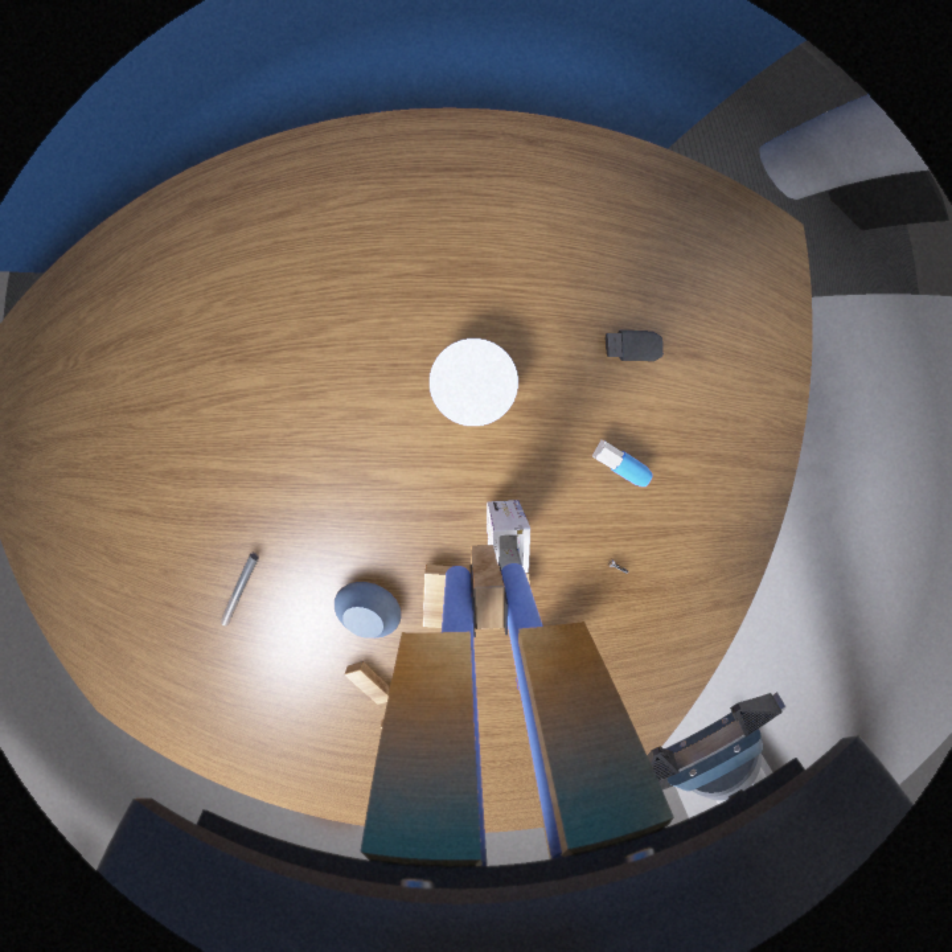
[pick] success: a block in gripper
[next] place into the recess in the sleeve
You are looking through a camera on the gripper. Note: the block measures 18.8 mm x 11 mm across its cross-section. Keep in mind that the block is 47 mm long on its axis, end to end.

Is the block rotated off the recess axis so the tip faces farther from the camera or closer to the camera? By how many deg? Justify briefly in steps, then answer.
Tip at (482, 562)
30 mm back along its center line: (486, 588)
If it were straight, that would be at (486, 599)
The difference has a component of 9.5 px closer to the camera
At about 1.87 px/mm, that's 9.5 / 1.87 = 5.1 mm
Its tail end leans asin(5.1 / 30) = 10° that way, so its tip points farther from the camera
So: farther, 10 deg
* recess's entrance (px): (511, 552)
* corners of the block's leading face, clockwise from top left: (472, 546), (492, 545), (492, 577), (473, 578)
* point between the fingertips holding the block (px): (485, 577)
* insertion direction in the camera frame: [-0.04, -0.30, 0.95]
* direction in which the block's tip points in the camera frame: [-0.04, -0.13, 0.99]
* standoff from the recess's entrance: 6.7 mm
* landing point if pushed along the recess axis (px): (481, 555)
